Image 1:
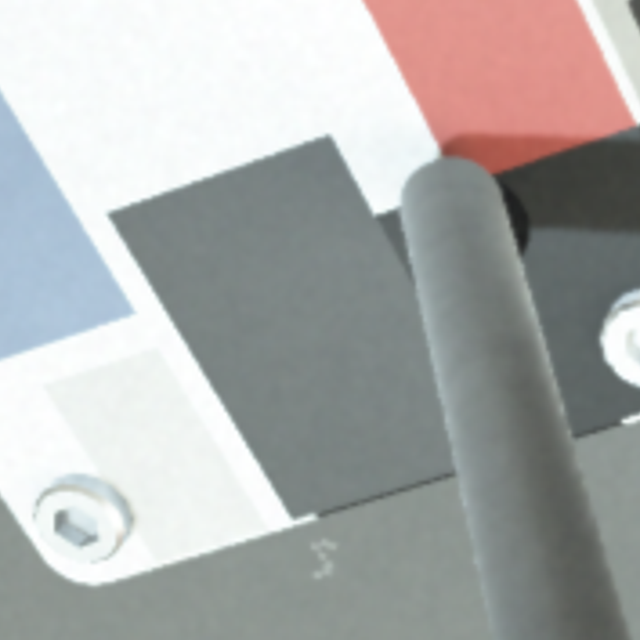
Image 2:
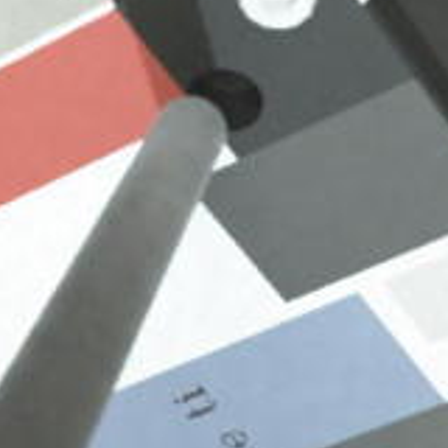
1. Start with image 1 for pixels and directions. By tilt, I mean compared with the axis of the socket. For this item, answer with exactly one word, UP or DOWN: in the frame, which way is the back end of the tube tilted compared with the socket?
DOWN

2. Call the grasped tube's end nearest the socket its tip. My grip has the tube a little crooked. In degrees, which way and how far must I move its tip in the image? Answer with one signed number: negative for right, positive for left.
-22°

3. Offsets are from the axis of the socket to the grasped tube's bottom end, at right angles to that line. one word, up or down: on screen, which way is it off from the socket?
up

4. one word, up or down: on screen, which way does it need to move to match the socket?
down

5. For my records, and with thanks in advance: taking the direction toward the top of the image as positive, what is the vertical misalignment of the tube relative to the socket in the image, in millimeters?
+2.7 mm
